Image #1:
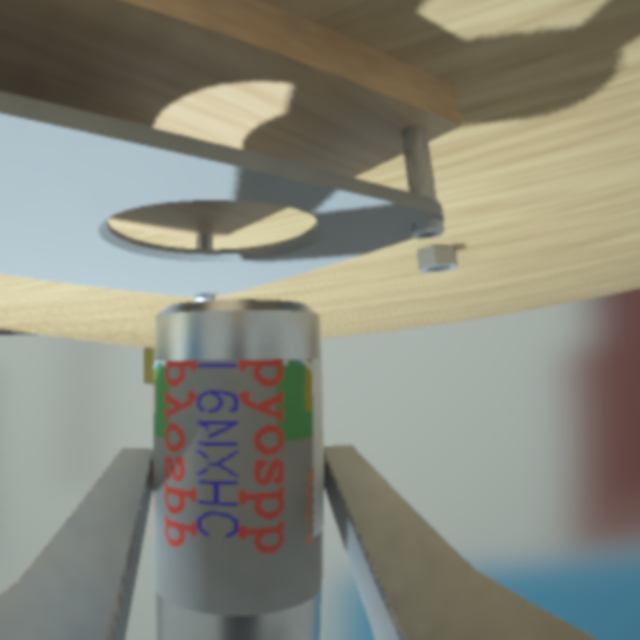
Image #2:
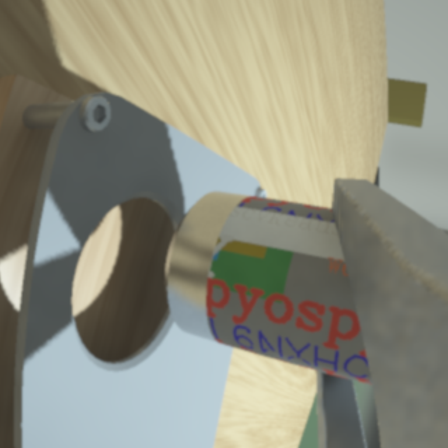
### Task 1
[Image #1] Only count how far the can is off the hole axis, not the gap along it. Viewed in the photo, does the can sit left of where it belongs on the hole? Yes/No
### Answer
No
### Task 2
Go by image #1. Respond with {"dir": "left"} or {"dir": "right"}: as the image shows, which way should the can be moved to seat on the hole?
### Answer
{"dir": "left"}
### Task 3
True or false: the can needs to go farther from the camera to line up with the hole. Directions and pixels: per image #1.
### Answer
False
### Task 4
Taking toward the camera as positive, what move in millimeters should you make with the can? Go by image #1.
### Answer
7.1 mm
